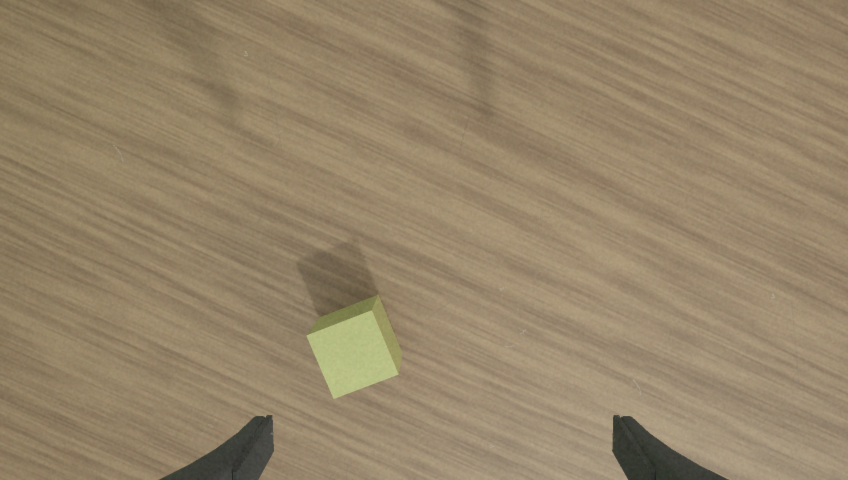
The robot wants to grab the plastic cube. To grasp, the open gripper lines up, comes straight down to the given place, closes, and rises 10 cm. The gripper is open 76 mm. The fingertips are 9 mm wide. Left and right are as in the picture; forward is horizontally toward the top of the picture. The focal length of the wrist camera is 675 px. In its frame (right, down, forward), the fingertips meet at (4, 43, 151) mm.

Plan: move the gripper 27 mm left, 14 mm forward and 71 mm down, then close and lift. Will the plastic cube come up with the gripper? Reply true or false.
false

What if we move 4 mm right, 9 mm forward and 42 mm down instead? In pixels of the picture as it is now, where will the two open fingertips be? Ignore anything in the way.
(321, 342) and (589, 341)

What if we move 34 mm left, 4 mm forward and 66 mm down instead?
(217, 334) and (452, 334)

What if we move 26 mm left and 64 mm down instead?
(240, 348) and (478, 347)
